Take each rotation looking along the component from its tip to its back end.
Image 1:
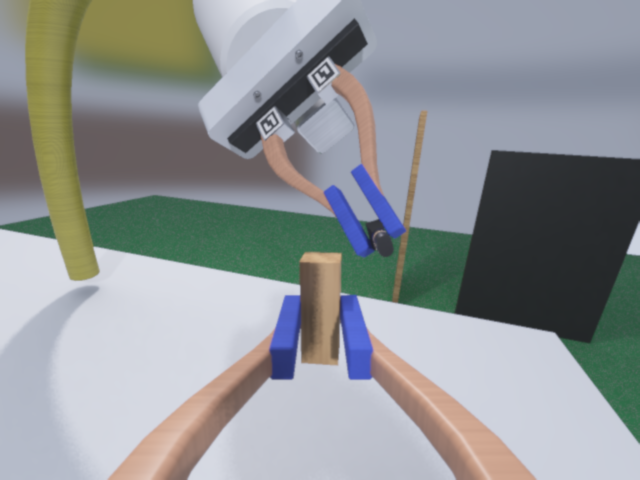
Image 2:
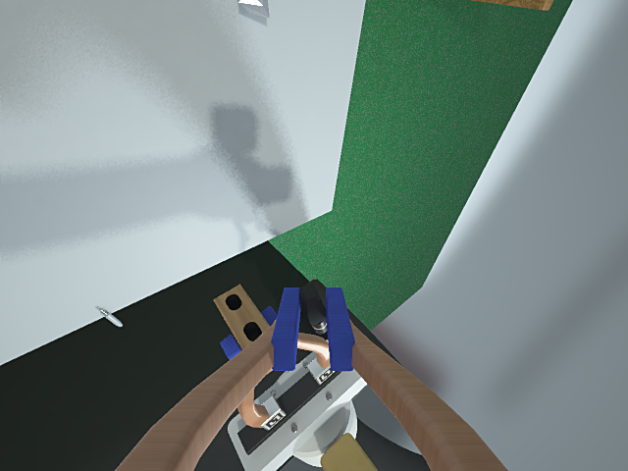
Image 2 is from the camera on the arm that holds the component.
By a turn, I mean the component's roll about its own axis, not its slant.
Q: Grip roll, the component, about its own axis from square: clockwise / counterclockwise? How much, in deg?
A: clockwise, 20°
